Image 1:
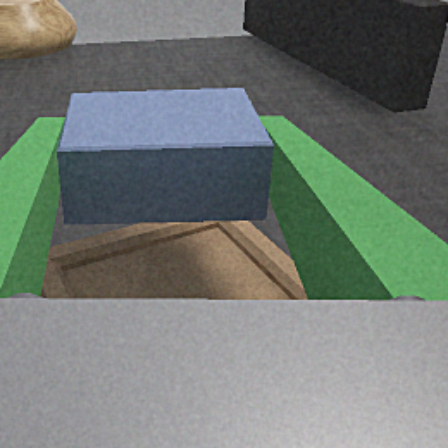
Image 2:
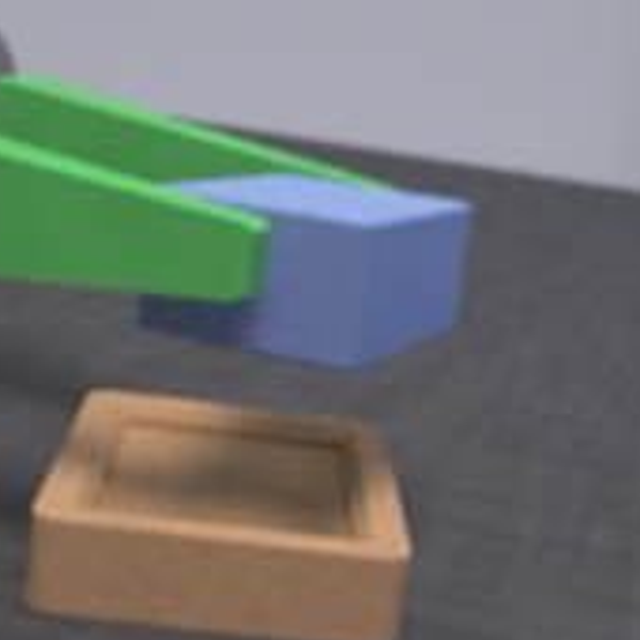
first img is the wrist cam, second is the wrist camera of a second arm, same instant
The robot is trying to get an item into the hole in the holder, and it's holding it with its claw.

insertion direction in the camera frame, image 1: [0.02, 0.90, 0.43]
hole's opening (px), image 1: x=173, y=276
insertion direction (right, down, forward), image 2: [-0.13, 0.96, 0.26]

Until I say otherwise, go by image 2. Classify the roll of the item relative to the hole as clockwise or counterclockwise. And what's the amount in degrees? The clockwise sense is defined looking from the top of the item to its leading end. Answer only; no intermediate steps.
24° clockwise

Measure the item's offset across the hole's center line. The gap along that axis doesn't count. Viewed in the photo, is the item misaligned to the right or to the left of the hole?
Right

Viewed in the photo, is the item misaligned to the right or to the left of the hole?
Right
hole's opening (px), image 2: x=230, y=463
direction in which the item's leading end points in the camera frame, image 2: [-0.12, 0.96, 0.24]
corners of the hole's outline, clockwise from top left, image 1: x=59, y=261, x=218, y=217, x=300, y=294, x=110, y=362
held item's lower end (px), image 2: x=306, y=329
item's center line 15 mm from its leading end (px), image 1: x=160, y=134
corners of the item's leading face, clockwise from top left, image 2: x=143, y=330, x=272, y=295, x=448, y=329, x=348, y=373
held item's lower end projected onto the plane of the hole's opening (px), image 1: x=159, y=257
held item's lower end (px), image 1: x=160, y=186
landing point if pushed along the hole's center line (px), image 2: x=287, y=471
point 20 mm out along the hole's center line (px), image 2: x=245, y=338
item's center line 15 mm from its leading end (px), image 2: x=318, y=231

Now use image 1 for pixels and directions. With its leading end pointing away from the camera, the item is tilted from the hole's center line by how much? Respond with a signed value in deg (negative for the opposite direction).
1
